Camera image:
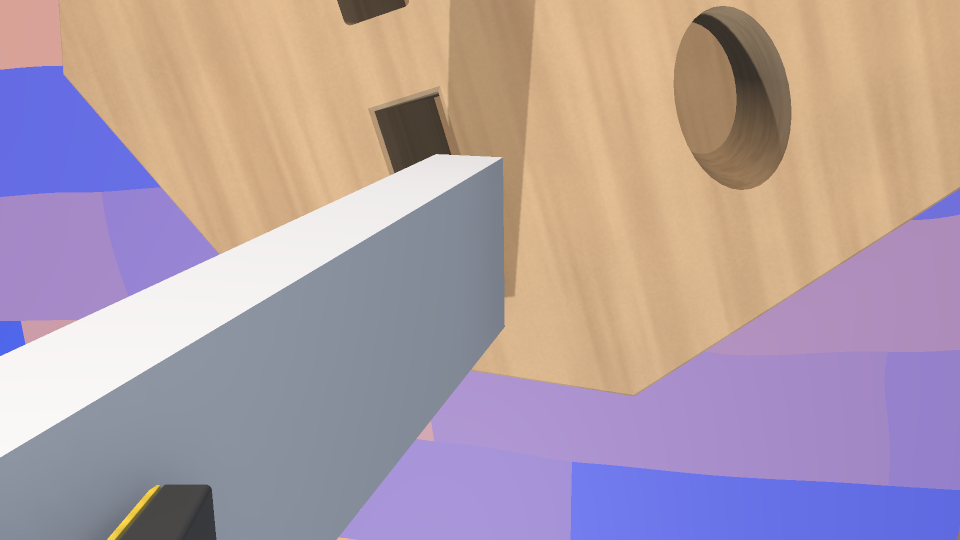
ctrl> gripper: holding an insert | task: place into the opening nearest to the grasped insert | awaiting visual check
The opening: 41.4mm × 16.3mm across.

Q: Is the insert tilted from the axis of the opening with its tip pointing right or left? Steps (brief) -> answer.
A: Tip at (473, 241)
50 mm back along its center line: (374, 322)
If it were straight, that would be at (425, 309)
The difference has a component of 53.0 px left
At about 5.6 px/mm, that's 53.0 / 5.6 = 9.5 mm
Its tail end leans asin(9.5 / 50) = 11° that way, so its tip points right
=> right

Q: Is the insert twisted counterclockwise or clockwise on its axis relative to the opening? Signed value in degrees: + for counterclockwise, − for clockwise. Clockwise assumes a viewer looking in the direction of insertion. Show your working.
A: Across its tip, its midline runs from (471, 159) to (474, 316)
Matched to the opening, that would run from (448, 162) to (496, 316)
So it's rolled about 17° clockwise
=> -17

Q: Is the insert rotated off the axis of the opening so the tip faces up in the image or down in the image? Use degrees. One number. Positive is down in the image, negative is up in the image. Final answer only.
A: -4

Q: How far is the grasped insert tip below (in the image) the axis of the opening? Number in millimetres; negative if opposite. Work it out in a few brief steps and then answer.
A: Tip at (473, 241), opening at (431, 185)
Gap along the axis ≈ 5.4 mm
Pushed straight in, it lands at (476, 236)
Its miss has a component of 48.9 px down in the image
Scale that way ≈ 4.05 px/mm
Offset = 48.9 / 4.05 = 12.1 mm
=> 12.1
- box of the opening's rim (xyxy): [373, 91, 487, 273]
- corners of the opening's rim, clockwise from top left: (373, 111), (437, 91), (487, 257), (425, 273)
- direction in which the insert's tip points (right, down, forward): [0.34, -0.32, 0.88]
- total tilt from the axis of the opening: 12°
